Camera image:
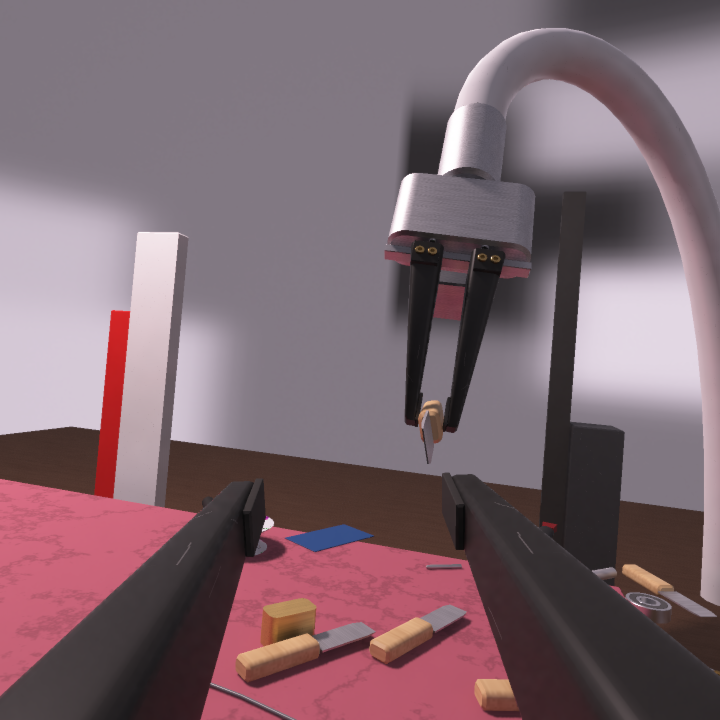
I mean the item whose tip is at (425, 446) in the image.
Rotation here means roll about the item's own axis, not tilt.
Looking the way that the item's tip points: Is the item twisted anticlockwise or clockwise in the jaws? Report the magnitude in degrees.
17.6° clockwise
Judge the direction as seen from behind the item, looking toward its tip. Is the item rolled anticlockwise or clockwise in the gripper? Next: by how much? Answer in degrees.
17.6° clockwise
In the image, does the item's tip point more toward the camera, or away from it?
toward
